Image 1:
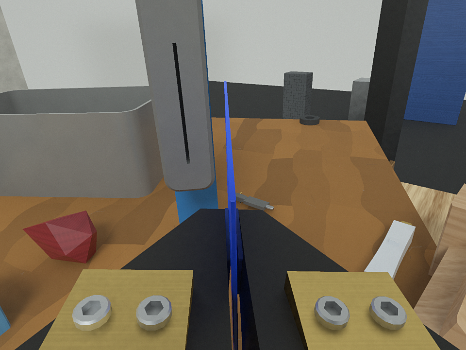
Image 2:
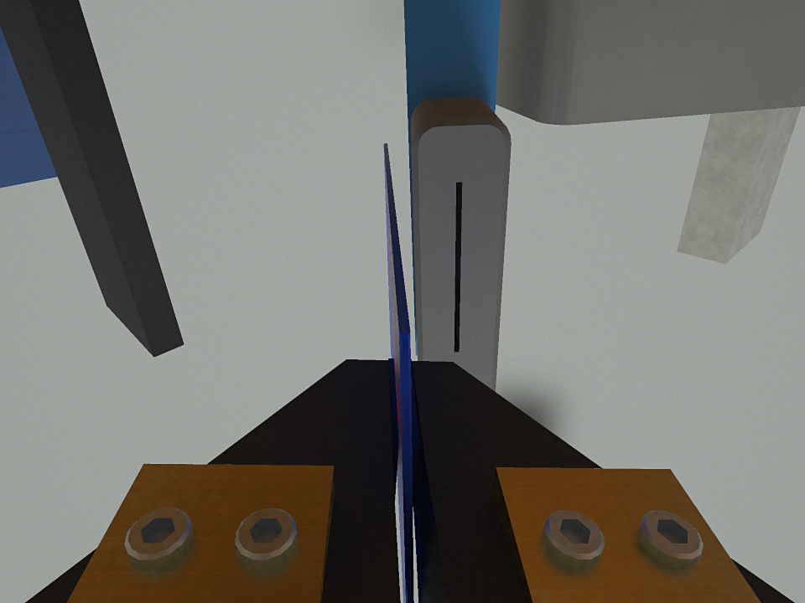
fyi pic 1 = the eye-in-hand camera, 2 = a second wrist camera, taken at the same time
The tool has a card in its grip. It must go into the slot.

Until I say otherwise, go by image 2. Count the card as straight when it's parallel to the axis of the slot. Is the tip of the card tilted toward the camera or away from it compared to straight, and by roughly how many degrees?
Away from the camera, 2.3°
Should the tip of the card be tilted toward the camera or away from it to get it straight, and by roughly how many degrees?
Toward the camera, 2.3°
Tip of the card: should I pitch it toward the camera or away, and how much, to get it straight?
Toward, 2.3°
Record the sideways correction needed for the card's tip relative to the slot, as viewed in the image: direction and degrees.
Right, 3.7°
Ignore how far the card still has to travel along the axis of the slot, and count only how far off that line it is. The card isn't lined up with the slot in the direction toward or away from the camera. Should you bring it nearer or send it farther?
Farther
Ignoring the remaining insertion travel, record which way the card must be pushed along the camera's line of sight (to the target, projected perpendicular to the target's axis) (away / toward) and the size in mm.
Away, 15 mm
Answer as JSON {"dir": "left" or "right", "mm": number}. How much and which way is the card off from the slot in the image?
{"dir": "left", "mm": 18}
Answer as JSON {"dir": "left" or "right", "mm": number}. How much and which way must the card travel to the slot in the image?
{"dir": "right", "mm": 18}
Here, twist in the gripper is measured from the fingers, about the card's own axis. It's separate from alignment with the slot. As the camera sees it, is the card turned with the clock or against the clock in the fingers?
against
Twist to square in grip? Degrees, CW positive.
+4.3°
